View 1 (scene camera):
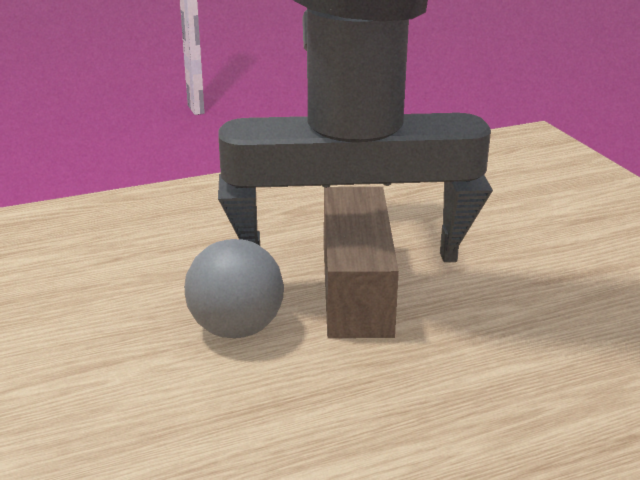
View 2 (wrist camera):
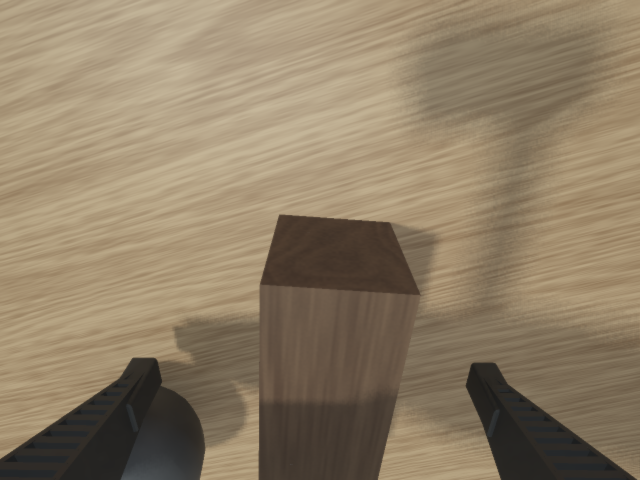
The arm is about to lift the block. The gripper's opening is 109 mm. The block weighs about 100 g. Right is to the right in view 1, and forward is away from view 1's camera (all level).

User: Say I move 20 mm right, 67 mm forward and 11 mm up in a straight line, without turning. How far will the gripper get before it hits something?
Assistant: All the way
